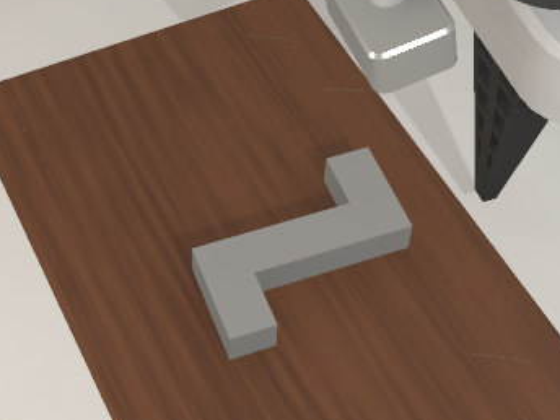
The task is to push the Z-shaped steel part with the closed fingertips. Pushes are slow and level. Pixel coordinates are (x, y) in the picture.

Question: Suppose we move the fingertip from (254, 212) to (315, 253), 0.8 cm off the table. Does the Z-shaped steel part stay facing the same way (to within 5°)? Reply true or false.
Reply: true
